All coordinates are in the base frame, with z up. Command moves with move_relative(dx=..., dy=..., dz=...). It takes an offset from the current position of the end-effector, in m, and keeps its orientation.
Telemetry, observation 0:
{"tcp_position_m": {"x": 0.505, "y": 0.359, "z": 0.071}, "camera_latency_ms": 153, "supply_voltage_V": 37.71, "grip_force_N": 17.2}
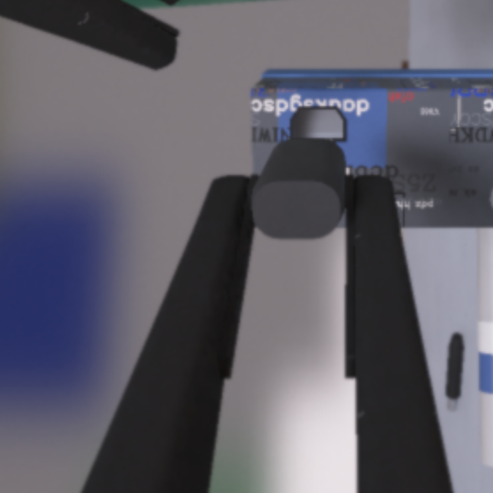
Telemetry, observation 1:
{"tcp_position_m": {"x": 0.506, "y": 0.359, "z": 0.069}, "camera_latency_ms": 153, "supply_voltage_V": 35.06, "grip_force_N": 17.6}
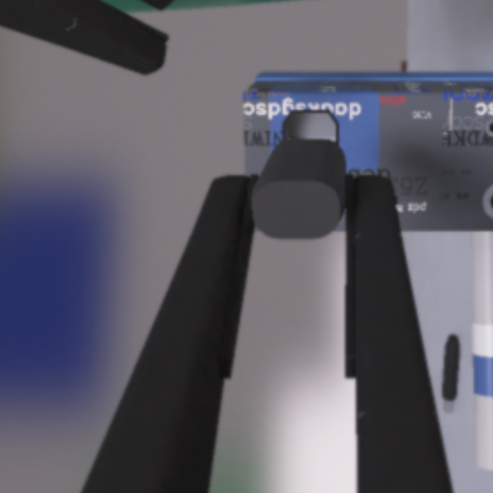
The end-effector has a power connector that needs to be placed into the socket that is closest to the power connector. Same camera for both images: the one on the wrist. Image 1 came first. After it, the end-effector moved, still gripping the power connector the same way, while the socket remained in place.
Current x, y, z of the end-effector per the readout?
{"x": 0.506, "y": 0.359, "z": 0.069}

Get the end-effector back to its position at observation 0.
move_relative(dx=-0.001, dy=0.000, dz=0.002)
